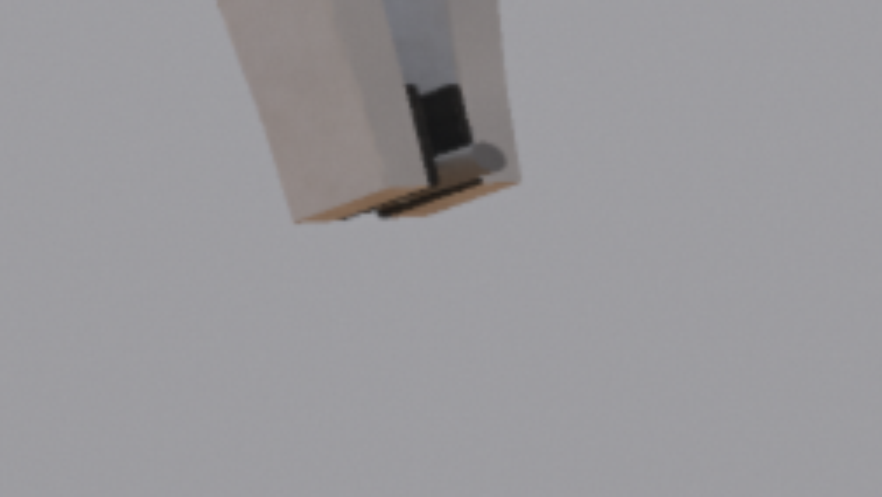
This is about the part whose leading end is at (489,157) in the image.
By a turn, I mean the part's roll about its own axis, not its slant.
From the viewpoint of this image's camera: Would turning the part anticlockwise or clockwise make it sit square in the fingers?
anticlockwise

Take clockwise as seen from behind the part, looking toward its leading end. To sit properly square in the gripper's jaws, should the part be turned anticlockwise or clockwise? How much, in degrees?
clockwise, 12°
